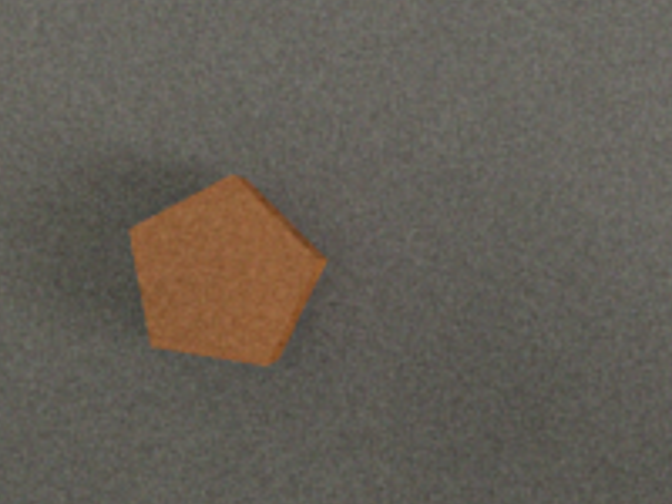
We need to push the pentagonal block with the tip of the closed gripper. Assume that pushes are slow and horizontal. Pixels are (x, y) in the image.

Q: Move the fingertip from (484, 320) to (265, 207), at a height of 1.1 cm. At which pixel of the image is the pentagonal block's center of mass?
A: (227, 275)

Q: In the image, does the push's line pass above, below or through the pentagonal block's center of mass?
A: Above it

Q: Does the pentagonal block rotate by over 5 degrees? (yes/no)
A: yes
